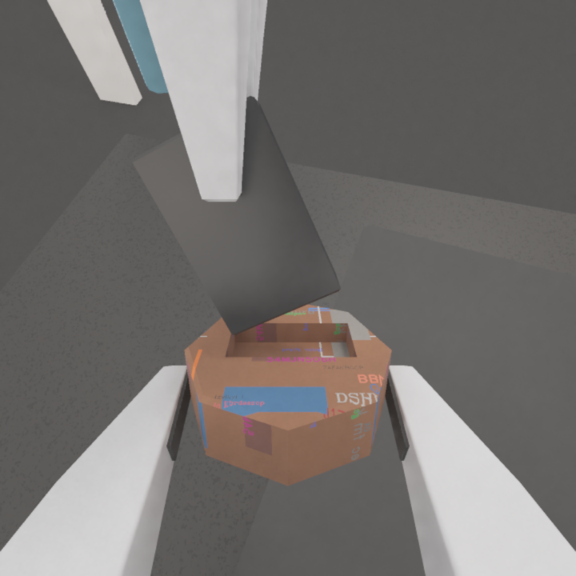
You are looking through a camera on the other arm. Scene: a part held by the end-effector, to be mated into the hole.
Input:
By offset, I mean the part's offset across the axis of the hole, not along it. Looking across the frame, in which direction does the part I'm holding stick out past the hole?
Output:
To the left.
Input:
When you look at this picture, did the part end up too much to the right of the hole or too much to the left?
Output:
left
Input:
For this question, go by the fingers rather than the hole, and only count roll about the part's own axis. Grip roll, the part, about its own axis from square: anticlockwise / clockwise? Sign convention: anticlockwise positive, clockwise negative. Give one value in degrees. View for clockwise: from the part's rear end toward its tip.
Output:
1
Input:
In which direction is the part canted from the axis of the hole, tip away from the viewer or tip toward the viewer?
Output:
Toward
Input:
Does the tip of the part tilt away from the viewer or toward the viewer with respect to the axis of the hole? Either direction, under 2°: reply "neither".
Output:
Toward
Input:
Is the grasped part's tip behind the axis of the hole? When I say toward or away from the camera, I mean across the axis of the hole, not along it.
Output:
No
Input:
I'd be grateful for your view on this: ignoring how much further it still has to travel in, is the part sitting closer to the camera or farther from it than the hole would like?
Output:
closer
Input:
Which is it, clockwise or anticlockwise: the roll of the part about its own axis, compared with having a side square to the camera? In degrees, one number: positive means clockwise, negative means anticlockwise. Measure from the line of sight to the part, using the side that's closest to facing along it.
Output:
11
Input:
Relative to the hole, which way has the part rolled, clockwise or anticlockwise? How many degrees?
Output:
0°
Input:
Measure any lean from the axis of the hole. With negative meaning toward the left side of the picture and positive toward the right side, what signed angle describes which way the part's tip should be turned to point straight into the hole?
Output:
-25°
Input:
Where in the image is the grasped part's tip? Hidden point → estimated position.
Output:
(286, 305)
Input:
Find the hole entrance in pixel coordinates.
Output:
(290, 338)
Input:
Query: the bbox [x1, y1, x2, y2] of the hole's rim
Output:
[225, 323, 357, 357]
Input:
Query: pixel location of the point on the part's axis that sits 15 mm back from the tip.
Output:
(261, 256)
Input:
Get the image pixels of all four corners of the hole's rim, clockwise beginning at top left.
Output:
(233, 323), (347, 323), (357, 357), (225, 357)
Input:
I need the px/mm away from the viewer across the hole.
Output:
1.9
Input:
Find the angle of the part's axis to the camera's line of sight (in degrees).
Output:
70
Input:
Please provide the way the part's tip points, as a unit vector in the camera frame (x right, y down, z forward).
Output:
[0.43, 0.85, 0.30]
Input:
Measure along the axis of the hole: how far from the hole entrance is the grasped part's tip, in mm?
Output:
13.7 mm
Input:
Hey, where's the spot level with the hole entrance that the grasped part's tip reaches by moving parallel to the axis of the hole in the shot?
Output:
(286, 347)
